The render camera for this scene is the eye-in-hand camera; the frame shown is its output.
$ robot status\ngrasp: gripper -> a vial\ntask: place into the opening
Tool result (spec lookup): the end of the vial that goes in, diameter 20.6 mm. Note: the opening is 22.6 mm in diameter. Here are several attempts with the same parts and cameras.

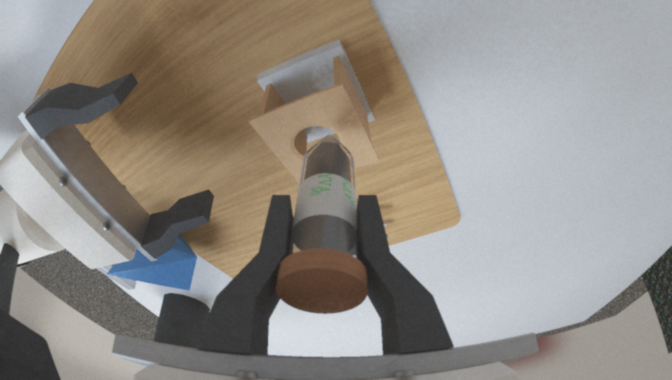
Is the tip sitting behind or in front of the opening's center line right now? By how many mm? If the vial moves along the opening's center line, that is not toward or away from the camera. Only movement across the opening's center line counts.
in front, 10.4 mm

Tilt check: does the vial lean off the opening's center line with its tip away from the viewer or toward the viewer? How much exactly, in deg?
away, 11.1°

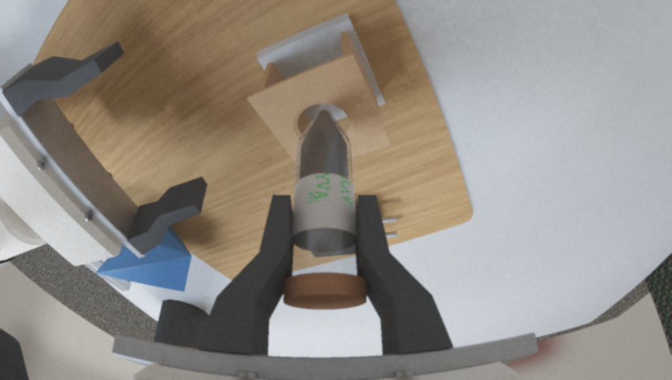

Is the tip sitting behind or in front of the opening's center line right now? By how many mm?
in front, 7.5 mm

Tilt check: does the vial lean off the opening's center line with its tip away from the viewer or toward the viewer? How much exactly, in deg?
toward, 6.9°

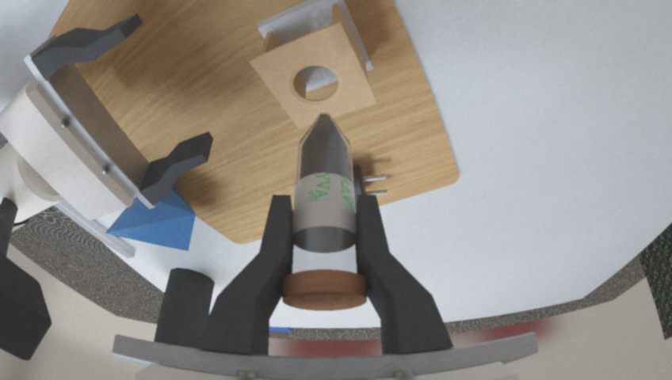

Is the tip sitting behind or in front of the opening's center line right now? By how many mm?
in front, 4.7 mm

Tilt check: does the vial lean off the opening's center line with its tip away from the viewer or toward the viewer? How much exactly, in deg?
0.0°

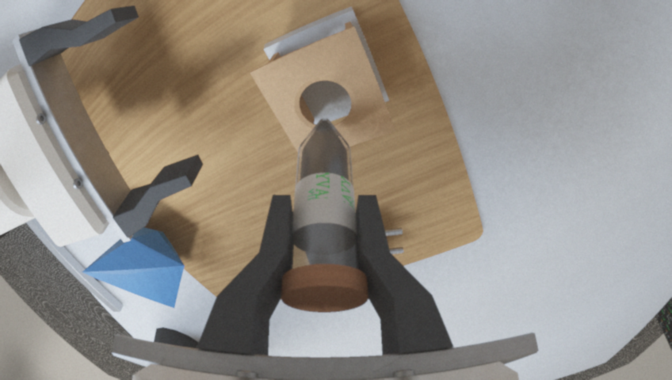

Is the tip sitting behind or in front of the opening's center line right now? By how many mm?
behind, 6.6 mm

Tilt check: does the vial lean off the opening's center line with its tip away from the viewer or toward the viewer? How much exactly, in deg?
toward, 10.0°
